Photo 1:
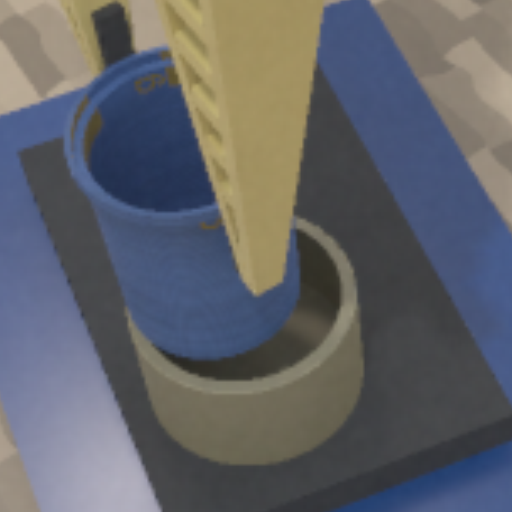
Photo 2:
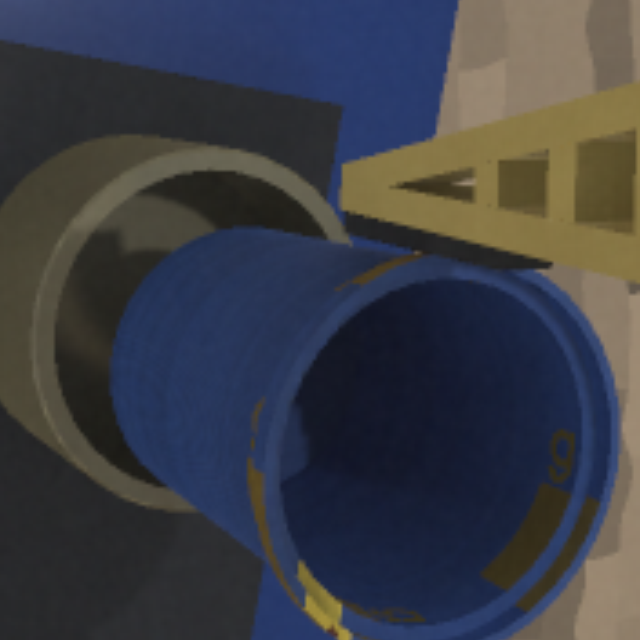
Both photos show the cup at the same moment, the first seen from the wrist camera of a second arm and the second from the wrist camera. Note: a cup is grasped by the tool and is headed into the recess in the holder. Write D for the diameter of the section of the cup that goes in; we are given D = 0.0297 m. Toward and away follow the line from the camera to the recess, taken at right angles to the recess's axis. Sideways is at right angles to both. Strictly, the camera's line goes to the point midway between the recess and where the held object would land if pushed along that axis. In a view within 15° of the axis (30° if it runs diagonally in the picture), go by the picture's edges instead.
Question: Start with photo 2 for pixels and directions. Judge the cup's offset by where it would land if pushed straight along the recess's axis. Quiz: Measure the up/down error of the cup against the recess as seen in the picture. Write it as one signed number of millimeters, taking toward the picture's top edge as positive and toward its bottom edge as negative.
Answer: -1.9 mm
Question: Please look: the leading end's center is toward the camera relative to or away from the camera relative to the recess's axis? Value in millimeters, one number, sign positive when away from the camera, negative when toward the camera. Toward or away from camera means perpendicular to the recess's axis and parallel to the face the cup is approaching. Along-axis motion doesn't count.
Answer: 4.4
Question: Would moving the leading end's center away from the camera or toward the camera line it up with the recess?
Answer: toward
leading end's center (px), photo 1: (213, 287)
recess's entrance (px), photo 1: (241, 296)
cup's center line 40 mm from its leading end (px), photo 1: (178, 127)
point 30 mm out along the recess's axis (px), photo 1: (218, 181)
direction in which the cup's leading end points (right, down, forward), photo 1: [0.05, 0.54, 0.84]
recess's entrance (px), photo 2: (207, 331)
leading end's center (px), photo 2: (239, 364)
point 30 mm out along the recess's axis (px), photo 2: (348, 391)
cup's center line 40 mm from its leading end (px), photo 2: (450, 459)
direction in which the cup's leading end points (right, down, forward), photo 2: [-0.37, -0.09, 0.92]
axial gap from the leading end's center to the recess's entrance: 1.3 mm
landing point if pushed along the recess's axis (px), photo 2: (234, 362)
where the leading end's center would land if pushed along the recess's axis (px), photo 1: (214, 291)
